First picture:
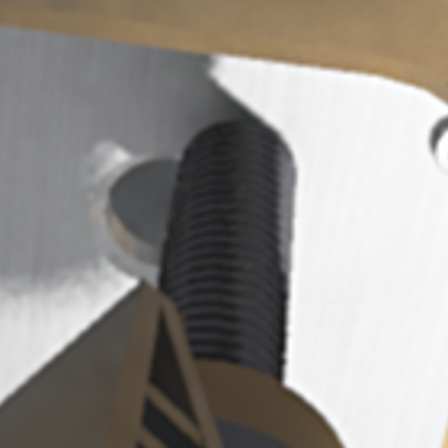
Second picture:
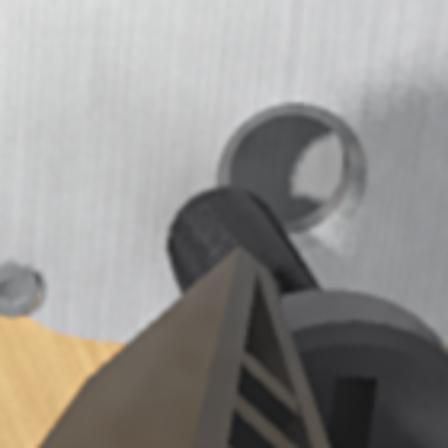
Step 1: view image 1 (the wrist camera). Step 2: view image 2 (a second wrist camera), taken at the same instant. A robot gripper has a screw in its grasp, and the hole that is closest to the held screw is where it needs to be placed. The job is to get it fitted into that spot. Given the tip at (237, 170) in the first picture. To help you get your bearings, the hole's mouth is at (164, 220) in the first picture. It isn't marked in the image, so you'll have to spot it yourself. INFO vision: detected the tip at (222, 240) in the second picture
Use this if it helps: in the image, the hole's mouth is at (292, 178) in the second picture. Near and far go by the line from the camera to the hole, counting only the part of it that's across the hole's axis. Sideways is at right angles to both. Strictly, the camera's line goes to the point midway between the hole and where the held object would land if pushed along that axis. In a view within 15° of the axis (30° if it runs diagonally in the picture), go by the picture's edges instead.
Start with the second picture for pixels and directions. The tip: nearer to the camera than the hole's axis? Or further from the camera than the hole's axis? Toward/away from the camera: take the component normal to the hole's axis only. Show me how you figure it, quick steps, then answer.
The second picture: tip at (222, 240), hole at (292, 178)
The first picture: tip at (237, 170), hole at (164, 220)
Let g be the gap along the axis, d the offset away from the second picture's camera, and s the offset to the right in the second picture
s ≈ -9.2 mm
In the second picture it looks 1.1 mm out along the axis: 0.31 g + 0.95 d + 0.08 s = 1.1
In the first picture it looks -6.1 mm out along the axis: 0.49 g - 0.7 d + 0.52 s = -6.1
Solving: g = 0.1 mm, d = 1.9 mm
Answer: Further

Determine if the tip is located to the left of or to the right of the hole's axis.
Left
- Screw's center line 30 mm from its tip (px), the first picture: (217, 336)
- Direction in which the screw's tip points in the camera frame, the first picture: [0.12, -0.58, 0.80]
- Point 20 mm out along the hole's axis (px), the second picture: (331, 236)
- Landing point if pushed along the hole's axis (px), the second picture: (222, 239)
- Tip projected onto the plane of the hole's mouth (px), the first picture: (237, 169)

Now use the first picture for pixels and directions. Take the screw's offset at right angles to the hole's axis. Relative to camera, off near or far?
Near

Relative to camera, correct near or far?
Far
